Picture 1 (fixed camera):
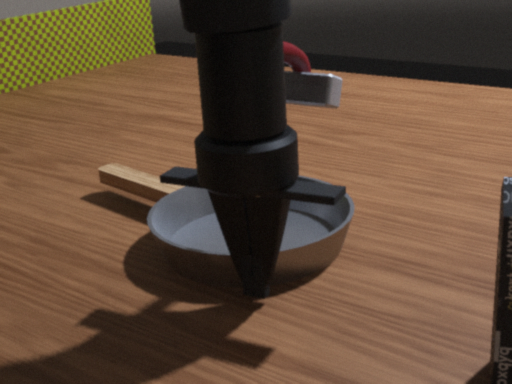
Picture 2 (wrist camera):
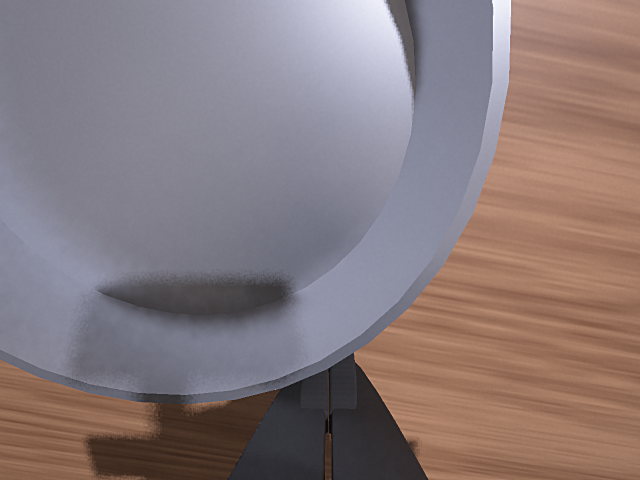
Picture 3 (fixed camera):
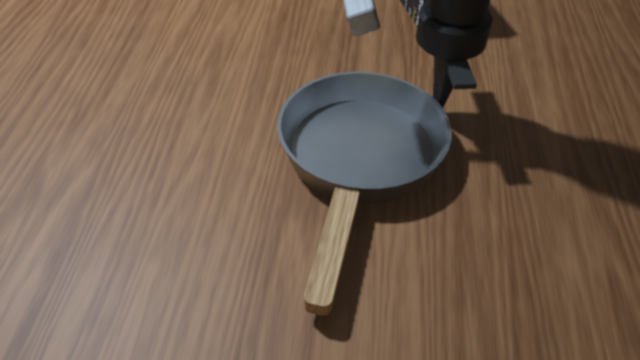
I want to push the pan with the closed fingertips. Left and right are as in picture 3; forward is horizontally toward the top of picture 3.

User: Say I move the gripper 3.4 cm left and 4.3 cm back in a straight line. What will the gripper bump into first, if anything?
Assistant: The pan
